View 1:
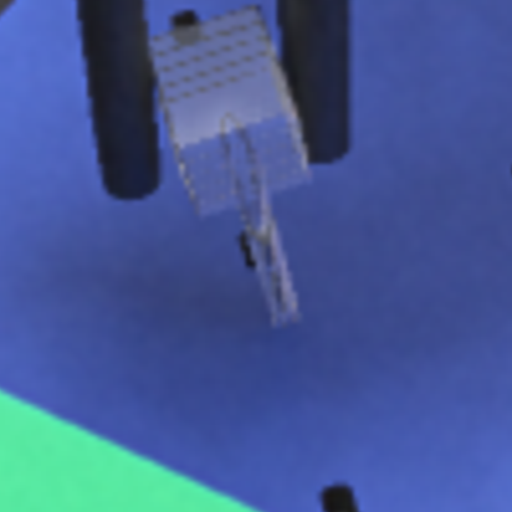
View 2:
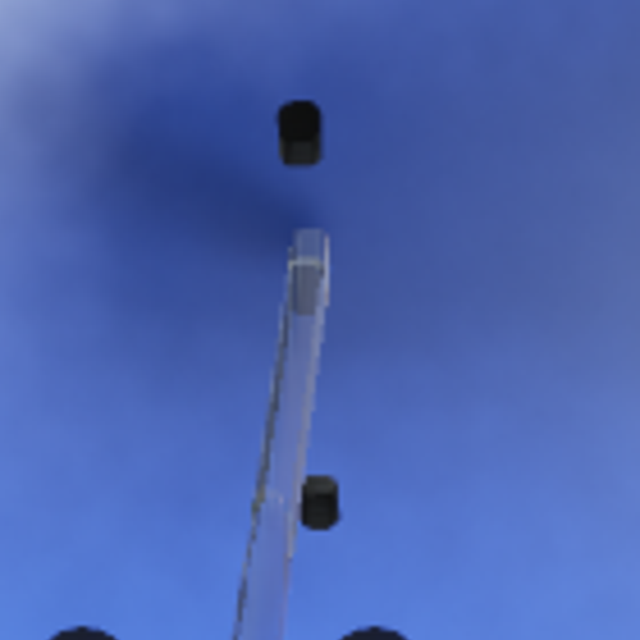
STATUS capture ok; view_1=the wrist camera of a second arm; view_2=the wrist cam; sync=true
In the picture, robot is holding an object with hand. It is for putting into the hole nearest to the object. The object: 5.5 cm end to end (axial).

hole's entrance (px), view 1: (257, 248)
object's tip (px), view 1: (282, 305)
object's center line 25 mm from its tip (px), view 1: (256, 214)
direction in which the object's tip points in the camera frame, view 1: [0.02, 0.47, 0.88]
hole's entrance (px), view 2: (300, 134)
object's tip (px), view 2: (312, 251)
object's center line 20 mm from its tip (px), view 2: (284, 448)
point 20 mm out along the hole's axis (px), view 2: (312, 240)
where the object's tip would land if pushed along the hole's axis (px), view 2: (311, 243)
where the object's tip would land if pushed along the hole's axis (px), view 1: (282, 315)

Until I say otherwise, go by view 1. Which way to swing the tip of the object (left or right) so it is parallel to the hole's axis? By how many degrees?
4° left

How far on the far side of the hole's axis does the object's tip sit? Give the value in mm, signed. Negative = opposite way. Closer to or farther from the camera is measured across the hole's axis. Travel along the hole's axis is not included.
-7.4

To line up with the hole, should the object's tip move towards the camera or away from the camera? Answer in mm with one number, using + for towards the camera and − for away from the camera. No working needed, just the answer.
-7.4

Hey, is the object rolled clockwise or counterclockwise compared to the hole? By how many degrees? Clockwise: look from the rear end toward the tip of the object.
1° counterclockwise

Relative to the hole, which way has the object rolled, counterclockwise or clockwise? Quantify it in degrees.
1° counterclockwise

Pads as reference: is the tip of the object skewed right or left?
right

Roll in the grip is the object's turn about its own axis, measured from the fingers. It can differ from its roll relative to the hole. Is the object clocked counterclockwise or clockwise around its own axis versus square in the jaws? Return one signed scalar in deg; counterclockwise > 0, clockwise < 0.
+6

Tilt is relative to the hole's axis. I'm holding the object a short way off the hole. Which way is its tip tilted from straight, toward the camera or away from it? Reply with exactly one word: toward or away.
away

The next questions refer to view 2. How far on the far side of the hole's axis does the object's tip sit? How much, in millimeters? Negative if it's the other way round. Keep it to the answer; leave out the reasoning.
+7.7

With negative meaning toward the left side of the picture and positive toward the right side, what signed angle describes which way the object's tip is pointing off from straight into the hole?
+8°
